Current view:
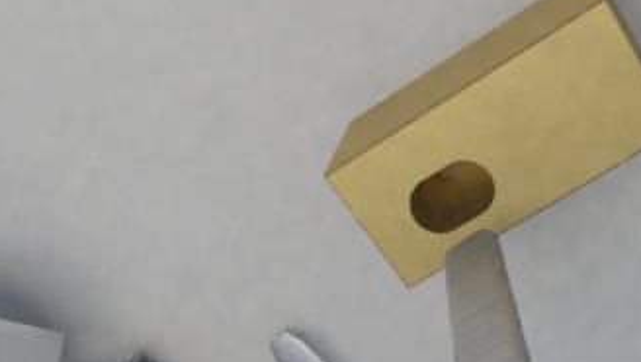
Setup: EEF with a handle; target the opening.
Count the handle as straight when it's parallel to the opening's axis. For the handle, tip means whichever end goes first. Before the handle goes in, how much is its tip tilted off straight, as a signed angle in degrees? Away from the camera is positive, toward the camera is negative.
+5°
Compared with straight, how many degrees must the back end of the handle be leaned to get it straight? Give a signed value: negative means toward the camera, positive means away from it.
+5°
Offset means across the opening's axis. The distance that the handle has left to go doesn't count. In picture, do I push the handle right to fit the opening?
No
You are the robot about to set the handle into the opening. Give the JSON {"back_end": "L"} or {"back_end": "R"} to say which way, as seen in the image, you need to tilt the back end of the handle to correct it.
{"back_end": "L"}
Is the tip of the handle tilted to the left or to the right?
The tip is tilted to the left.
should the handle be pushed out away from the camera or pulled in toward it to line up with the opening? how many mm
pulled in toward the camera, 2 mm
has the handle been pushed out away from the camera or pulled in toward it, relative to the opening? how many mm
pushed out away from the camera, 2 mm
